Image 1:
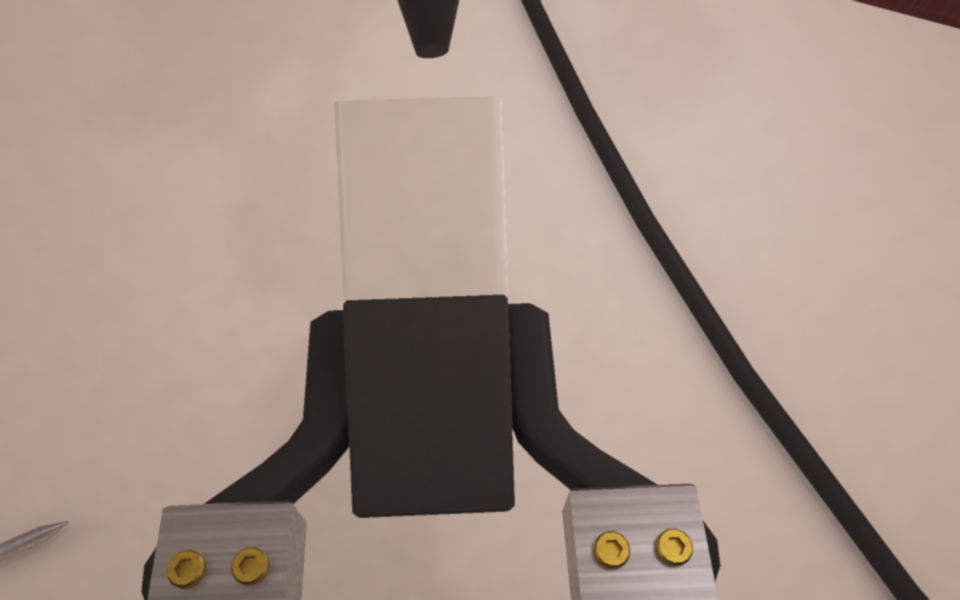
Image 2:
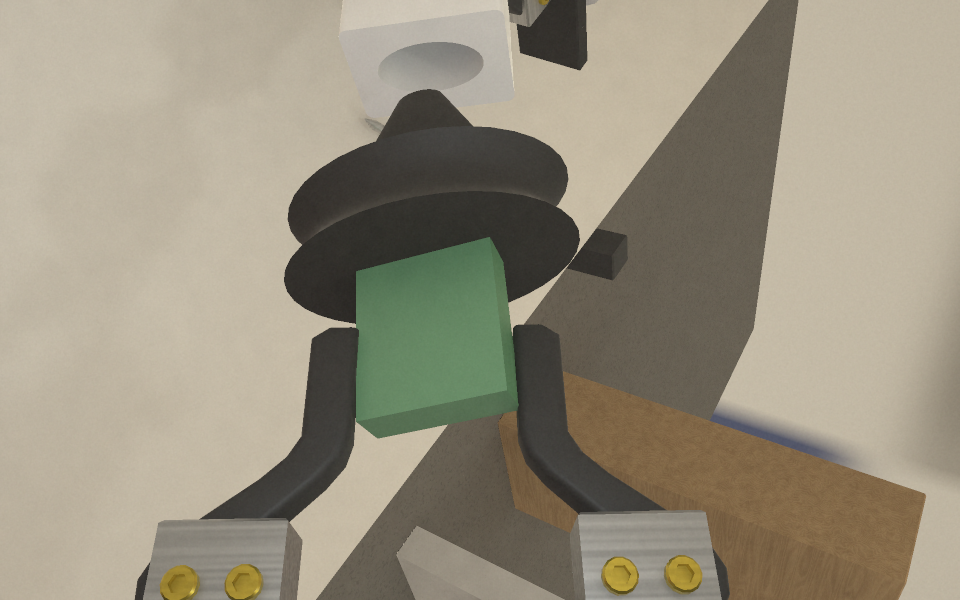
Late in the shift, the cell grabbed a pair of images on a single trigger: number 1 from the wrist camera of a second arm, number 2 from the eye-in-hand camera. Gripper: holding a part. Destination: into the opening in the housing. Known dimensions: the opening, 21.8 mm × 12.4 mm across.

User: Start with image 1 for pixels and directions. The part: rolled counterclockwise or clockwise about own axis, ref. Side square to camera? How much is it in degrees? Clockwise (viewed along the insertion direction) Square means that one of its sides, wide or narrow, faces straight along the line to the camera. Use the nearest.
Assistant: Counterclockwise, 8°
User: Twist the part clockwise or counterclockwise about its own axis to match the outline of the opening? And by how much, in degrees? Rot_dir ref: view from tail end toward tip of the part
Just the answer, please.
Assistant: Clockwise, 9°
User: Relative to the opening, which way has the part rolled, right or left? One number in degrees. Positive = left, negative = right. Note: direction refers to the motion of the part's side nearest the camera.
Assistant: -9
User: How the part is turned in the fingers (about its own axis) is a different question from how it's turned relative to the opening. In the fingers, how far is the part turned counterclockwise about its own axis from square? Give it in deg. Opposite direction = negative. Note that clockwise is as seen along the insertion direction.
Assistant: 18
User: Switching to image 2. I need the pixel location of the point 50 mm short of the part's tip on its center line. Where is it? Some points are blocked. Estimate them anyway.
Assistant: (433, 324)
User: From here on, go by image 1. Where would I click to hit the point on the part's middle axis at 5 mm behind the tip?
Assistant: (430, 19)
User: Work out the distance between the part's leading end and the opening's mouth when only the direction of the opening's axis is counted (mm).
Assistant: 11.3 mm
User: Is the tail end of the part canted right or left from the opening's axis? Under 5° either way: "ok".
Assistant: ok
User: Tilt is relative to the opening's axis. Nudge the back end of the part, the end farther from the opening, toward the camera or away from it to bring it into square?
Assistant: Away from it
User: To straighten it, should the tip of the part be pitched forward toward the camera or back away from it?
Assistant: The tip should be pitched forward toward the camera.
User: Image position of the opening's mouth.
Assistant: (422, 122)
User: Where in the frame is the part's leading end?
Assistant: (432, 51)
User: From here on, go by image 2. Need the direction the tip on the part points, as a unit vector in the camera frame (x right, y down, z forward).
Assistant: [-0.08, -0.85, 0.51]
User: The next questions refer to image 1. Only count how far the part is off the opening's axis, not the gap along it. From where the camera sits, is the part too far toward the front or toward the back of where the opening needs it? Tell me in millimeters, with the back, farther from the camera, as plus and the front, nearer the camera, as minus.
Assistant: +1.5 mm
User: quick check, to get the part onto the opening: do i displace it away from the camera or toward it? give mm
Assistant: toward the camera, 1.5 mm
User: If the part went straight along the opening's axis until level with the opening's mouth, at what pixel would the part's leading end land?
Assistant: (435, 123)
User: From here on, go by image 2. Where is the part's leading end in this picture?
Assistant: (420, 100)
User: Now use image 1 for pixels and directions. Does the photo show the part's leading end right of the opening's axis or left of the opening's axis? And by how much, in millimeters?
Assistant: Right, 1.9 mm
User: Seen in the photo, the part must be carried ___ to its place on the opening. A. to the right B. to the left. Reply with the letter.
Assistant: B
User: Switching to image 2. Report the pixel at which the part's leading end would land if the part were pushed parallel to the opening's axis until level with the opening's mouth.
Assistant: (421, 61)
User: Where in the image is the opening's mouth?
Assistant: (430, 67)
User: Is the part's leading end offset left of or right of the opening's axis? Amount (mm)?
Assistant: Left, 1.9 mm
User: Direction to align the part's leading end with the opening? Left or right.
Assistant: Right
